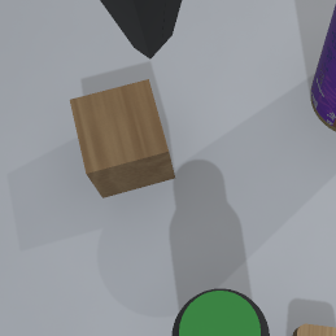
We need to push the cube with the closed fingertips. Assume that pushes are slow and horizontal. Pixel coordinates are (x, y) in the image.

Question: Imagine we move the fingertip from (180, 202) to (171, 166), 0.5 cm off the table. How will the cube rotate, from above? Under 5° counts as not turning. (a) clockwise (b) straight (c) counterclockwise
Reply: c
